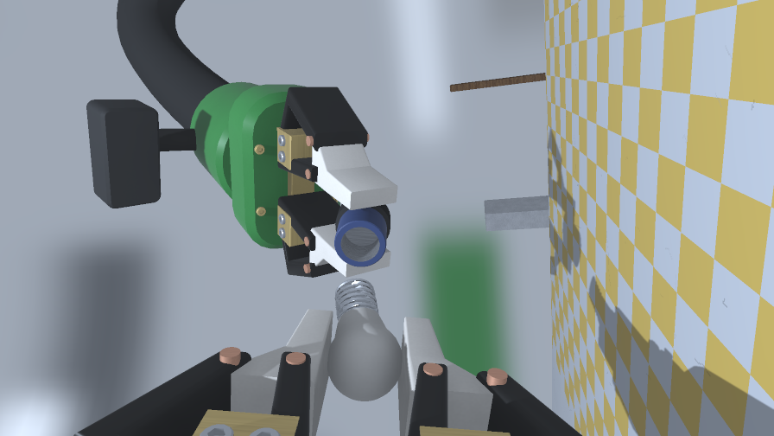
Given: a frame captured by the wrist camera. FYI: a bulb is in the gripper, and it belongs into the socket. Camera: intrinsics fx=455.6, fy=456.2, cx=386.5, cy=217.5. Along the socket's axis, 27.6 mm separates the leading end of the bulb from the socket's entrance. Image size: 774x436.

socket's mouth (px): [360, 244]
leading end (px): [354, 291]
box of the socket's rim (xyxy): [340, 227, 379, 261]
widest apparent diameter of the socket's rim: 39 px
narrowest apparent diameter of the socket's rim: 34 px
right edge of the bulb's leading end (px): [373, 291]
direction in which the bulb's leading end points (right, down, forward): [-0.17, -0.58, 0.79]
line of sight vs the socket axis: 27°
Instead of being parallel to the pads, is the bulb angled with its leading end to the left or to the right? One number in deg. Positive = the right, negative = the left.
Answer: -11
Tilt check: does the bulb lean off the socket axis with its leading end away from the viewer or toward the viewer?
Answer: toward
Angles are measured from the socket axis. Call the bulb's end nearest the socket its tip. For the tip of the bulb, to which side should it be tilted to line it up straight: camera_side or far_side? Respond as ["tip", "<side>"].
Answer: ["tip", "far_side"]
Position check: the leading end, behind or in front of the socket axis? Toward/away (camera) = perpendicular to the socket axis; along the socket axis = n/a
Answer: behind
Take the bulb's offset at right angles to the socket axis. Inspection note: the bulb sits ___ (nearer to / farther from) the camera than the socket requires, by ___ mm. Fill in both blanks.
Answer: Farther from, 4.2 mm
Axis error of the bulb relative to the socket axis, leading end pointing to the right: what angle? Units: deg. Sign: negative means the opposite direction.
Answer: -12
